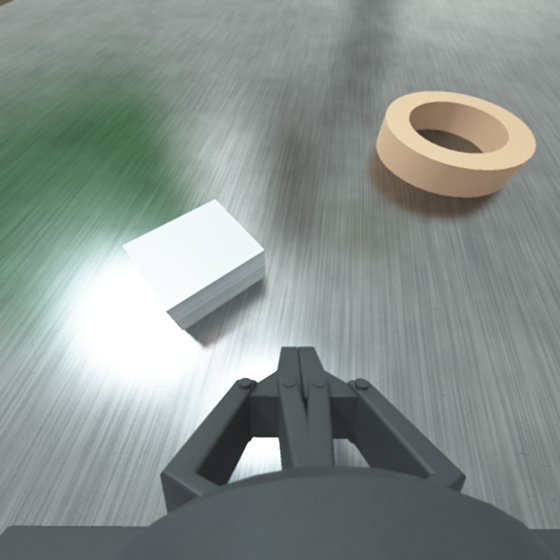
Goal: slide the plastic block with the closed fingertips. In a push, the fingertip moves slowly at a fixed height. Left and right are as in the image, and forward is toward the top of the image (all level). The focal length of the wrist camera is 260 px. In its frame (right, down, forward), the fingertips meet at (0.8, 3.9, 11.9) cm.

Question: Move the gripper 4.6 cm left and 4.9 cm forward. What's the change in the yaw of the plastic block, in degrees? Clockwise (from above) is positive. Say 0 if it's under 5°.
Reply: 0
